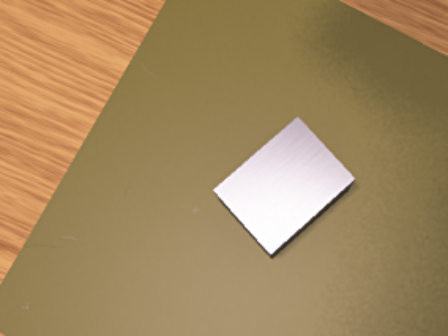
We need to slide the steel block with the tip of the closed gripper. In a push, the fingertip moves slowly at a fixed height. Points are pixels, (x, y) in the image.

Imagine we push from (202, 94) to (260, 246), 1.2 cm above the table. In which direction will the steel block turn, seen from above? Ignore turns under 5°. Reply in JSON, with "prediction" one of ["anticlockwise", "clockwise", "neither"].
{"prediction": "anticlockwise"}
